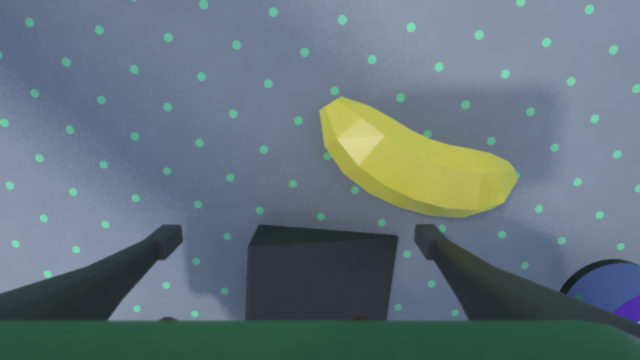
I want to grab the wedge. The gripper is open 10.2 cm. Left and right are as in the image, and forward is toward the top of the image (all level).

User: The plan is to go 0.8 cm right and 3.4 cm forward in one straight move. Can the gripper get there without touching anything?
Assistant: No.
